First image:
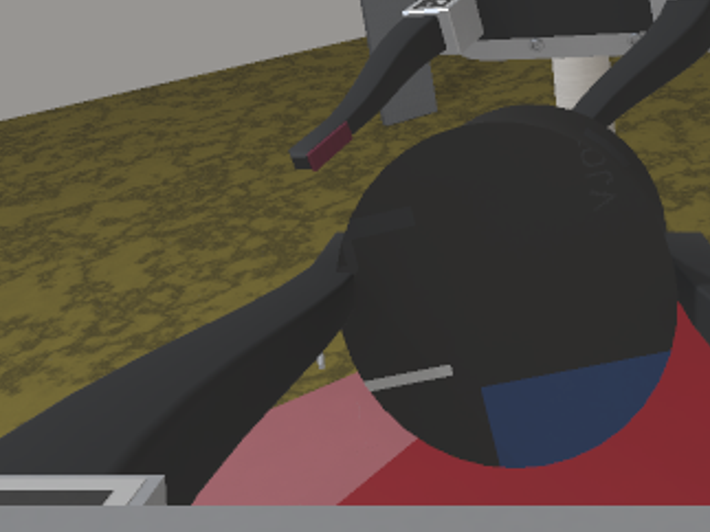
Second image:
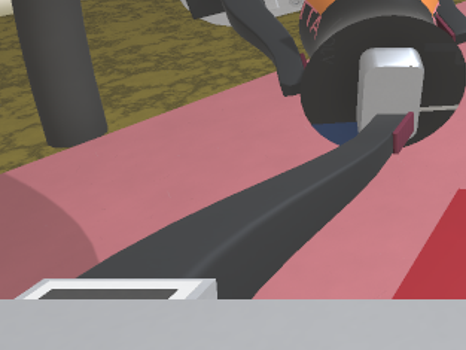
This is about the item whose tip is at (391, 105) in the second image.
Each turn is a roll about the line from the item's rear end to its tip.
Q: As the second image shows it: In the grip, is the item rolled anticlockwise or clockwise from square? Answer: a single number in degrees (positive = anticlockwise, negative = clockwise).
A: -14

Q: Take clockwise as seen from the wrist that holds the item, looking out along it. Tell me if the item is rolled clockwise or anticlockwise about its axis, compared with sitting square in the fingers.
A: Anticlockwise

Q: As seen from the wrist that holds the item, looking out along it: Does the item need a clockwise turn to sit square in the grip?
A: Yes
